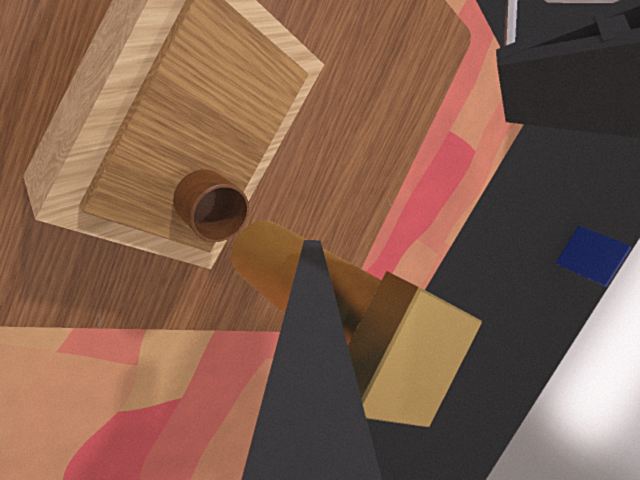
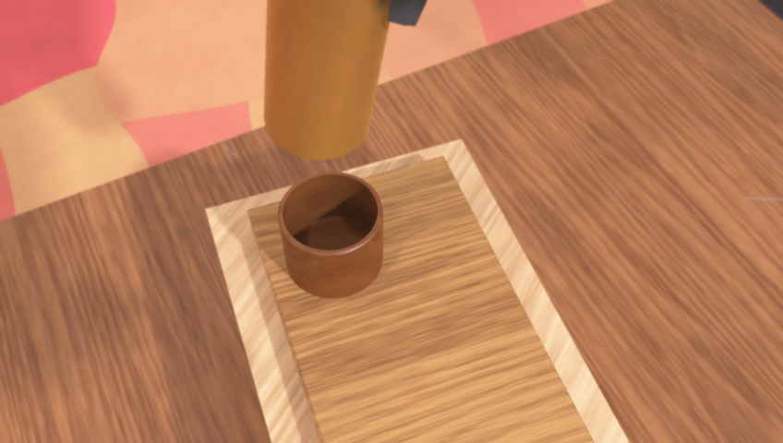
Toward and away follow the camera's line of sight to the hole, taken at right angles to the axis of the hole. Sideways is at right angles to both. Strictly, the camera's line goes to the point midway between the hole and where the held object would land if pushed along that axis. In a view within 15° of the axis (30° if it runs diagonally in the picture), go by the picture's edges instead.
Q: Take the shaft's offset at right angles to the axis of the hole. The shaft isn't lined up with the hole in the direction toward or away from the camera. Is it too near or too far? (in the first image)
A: Too far
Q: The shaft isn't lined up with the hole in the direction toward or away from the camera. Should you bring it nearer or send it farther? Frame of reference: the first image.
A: Nearer
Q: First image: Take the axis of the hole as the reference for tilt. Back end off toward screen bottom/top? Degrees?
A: Toward screen top, 3.7°
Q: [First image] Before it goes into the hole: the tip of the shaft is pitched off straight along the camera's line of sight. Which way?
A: Away from the lens
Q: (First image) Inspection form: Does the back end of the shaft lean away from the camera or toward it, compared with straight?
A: The back end leans 8.0° toward the camera.
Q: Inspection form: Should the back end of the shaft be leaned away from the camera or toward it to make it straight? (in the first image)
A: The back end should be leaned 8.0° away from the camera.
